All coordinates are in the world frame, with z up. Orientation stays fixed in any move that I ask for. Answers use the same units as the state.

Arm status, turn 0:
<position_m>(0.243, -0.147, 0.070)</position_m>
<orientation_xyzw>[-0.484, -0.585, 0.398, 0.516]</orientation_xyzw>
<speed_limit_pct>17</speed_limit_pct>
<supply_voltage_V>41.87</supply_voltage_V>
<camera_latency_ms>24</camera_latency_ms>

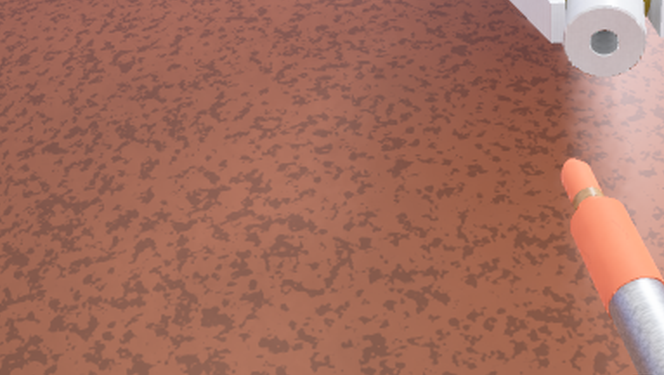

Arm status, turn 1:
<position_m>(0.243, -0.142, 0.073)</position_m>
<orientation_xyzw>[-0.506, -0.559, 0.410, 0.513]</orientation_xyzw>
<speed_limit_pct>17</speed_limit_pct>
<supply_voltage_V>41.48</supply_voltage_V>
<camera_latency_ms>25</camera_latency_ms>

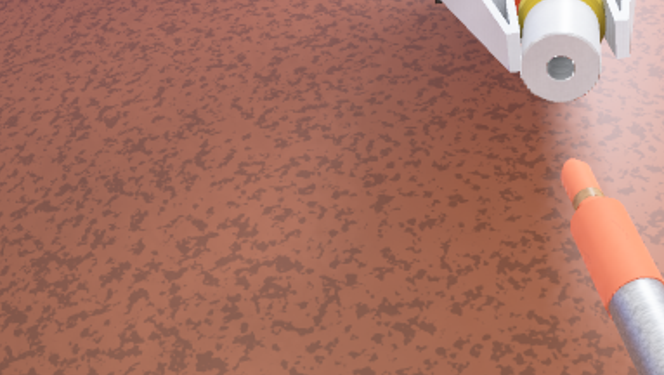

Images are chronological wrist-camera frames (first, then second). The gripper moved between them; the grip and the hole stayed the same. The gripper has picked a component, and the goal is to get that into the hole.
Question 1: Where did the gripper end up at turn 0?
(0.243, -0.147, 0.070)
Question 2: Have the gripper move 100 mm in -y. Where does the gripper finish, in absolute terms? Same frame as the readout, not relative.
(0.243, -0.242, 0.073)
